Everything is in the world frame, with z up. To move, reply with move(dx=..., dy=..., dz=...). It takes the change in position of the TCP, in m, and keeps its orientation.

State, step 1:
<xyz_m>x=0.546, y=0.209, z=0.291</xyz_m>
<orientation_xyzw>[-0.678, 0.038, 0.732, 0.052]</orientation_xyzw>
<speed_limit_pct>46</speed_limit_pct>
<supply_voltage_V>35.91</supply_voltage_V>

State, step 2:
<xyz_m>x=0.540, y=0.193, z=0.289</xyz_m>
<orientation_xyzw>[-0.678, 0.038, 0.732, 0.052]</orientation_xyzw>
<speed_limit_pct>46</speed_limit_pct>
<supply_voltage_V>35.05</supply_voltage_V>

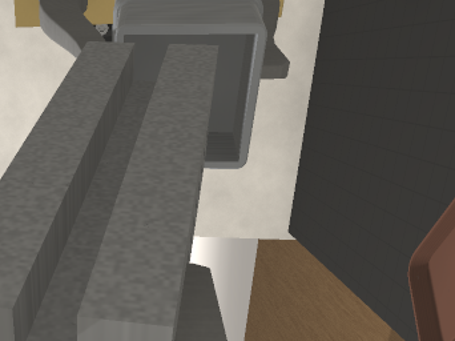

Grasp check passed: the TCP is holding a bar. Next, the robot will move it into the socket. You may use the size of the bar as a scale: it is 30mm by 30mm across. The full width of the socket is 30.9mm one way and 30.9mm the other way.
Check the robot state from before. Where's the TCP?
x=0.540, y=0.193, z=0.289

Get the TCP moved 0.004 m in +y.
move(dx=0.000, dy=0.004, dz=0.000)

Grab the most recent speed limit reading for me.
46%
